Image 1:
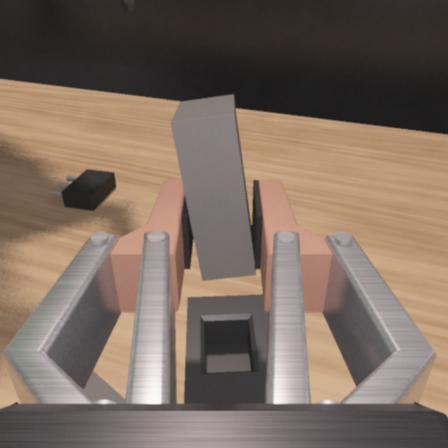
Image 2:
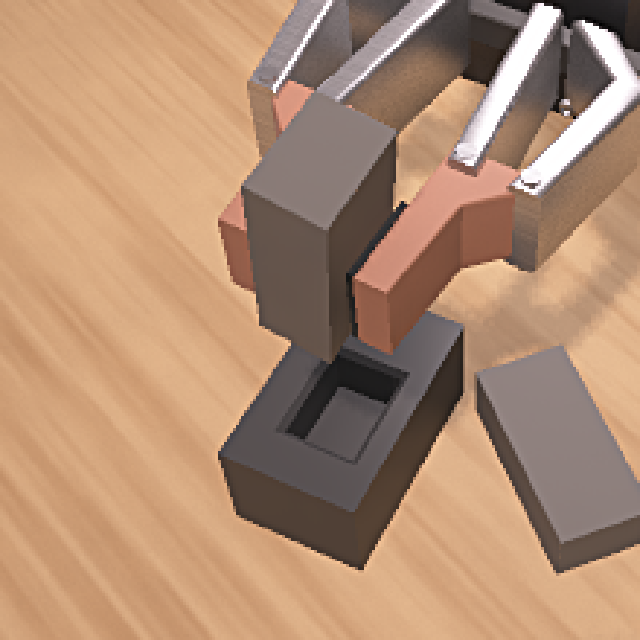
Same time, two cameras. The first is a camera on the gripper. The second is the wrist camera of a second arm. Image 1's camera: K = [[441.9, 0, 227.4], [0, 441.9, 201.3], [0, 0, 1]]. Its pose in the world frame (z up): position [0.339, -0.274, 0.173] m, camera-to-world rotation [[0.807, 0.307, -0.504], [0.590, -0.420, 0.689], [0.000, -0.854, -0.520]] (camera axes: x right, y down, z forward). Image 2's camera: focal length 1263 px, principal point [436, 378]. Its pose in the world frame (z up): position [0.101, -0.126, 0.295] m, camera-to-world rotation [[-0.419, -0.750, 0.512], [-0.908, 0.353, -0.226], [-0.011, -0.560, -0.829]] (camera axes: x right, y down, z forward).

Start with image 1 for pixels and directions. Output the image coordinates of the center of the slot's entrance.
[228, 341]
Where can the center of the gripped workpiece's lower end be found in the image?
[229, 257]
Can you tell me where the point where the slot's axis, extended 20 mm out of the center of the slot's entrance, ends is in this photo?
[228, 305]
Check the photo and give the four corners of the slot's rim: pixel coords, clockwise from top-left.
[204, 318], [248, 316], [254, 367], [204, 369]
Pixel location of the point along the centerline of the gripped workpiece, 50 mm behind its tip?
[206, 121]
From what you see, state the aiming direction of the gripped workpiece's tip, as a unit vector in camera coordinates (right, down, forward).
[0.14, 0.89, 0.43]
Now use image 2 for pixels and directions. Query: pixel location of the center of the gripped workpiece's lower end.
[325, 301]
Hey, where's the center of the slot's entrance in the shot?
[343, 402]
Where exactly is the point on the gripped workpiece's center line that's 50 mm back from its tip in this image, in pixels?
[321, 171]
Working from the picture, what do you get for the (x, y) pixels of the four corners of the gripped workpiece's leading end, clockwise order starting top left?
[320, 241], [389, 277], [330, 364], [259, 325]
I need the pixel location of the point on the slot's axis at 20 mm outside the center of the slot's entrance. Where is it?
[337, 355]
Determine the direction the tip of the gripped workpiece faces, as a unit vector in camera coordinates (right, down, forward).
[-0.06, 0.42, 0.90]
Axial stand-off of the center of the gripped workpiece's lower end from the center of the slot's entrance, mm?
42.1 mm
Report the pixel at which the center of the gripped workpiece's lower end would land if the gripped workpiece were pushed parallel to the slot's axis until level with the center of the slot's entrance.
[339, 404]
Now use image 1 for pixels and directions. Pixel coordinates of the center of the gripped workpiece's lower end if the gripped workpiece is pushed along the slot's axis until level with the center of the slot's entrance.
[229, 339]
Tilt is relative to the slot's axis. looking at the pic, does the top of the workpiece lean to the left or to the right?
left
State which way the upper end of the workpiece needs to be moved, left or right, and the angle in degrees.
Right, 8 degrees
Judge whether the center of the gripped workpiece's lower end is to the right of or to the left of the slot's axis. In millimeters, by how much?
right, 0.5 mm
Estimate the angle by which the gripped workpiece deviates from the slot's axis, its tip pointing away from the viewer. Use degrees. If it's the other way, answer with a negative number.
-6
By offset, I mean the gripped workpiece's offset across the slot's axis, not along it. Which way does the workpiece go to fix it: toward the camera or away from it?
Toward the camera, 1.1 mm.
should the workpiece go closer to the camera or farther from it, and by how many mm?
closer to the camera, 1.1 mm
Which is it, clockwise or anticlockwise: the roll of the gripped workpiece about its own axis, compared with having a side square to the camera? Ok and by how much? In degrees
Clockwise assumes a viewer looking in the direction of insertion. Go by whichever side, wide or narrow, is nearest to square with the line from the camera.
clockwise, 5°
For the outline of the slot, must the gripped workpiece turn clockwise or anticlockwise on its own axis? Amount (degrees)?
anticlockwise, 3°
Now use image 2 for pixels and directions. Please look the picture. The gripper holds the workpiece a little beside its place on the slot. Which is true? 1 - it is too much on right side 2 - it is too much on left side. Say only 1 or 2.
2
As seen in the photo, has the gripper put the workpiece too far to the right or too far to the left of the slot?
It has put it too far to the left.
